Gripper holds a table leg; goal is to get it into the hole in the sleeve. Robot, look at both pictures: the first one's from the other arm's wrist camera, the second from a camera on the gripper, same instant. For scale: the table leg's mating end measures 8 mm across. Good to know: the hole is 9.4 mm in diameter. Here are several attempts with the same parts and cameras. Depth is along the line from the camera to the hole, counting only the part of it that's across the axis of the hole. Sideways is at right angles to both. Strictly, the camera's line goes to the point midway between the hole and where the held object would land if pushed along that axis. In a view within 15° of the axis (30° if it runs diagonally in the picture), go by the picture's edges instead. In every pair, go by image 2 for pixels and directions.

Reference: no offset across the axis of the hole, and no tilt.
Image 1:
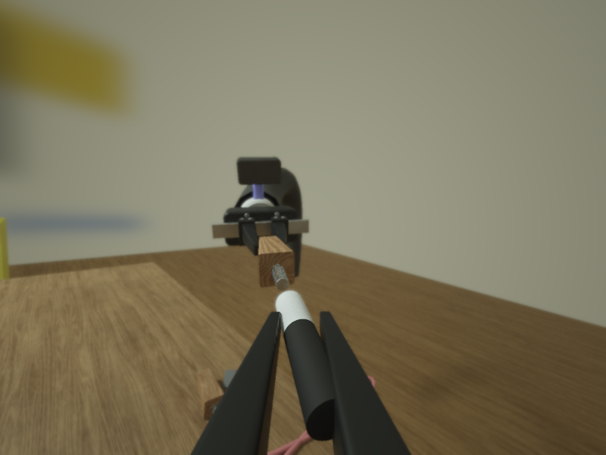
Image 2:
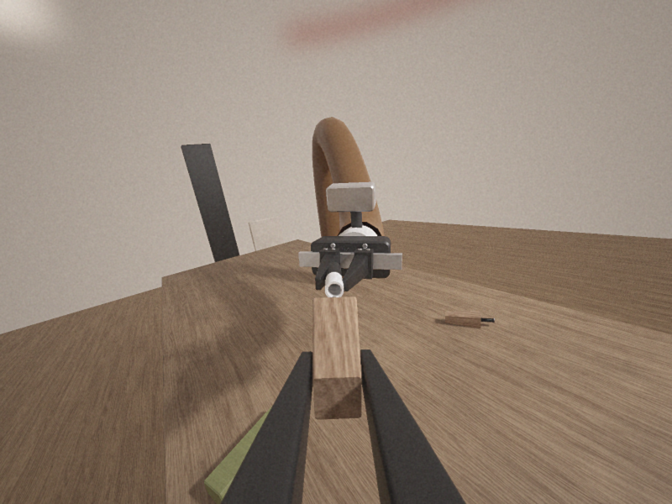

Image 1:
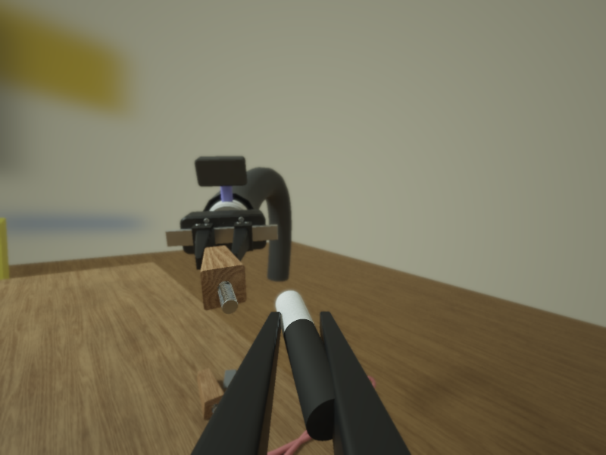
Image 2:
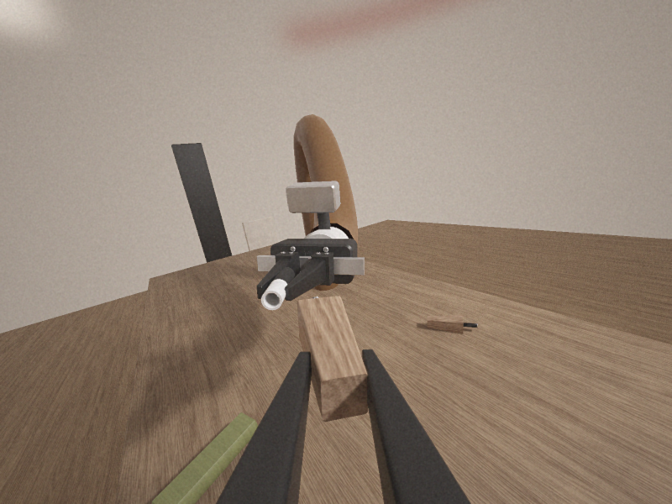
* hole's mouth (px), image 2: (271, 300)
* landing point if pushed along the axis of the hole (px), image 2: (315, 299)

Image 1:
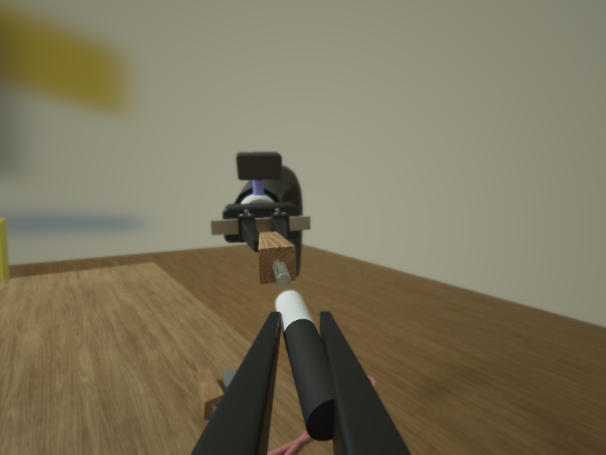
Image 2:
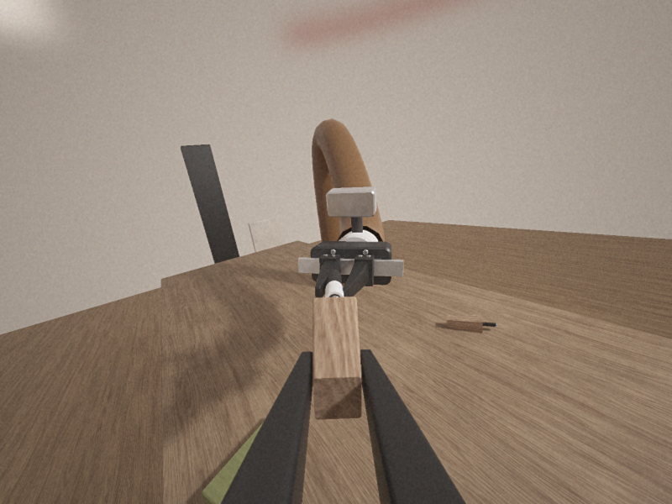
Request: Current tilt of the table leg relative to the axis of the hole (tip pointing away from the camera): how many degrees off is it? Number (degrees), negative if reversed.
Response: 0
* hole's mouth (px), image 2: (334, 300)
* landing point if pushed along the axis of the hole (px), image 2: (334, 293)

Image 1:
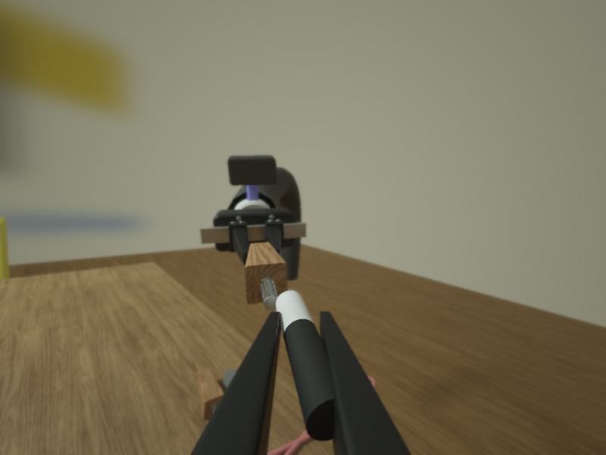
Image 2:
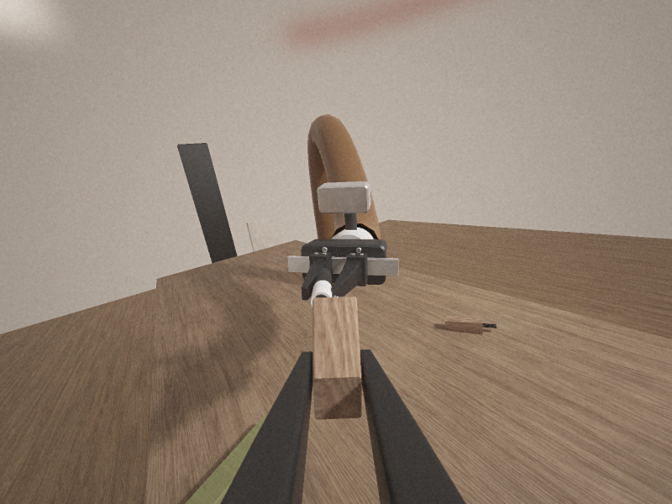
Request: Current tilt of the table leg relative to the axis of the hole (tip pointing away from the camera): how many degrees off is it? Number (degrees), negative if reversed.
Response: 0
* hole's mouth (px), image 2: (321, 301)
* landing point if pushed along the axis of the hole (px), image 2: (334, 301)
